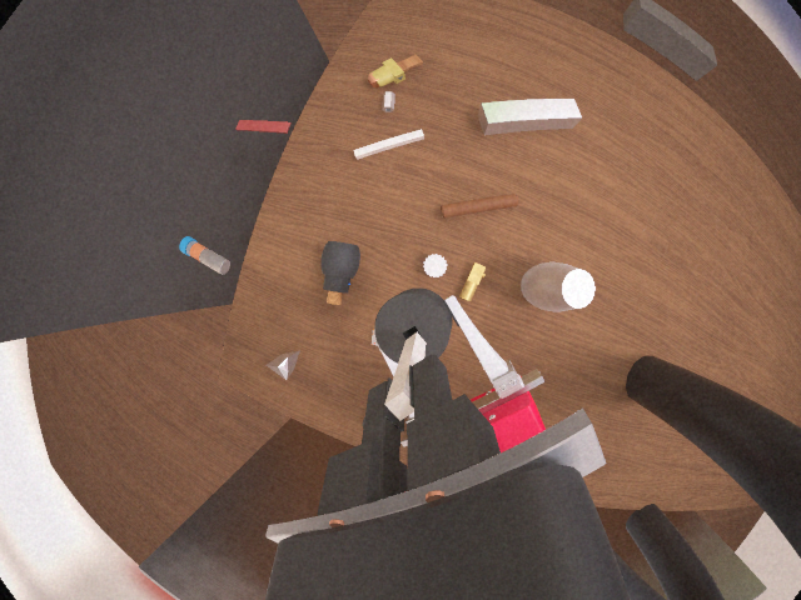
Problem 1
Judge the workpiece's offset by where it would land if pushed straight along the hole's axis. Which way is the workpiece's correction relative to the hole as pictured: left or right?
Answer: Left
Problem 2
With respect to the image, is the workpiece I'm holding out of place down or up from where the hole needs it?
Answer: down
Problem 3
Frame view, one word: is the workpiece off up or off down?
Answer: down
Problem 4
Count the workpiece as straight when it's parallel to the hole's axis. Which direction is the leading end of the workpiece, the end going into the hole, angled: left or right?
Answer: left
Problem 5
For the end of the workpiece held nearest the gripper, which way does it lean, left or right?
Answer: right
